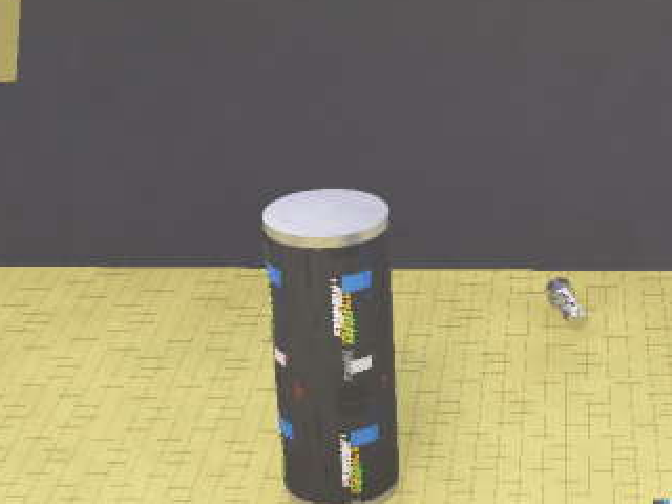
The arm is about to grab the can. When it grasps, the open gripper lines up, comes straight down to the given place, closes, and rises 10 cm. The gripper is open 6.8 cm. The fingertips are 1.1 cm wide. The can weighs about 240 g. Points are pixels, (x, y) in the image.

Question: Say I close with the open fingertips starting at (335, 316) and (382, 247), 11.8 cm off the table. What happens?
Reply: A finger hits the can on the way in.
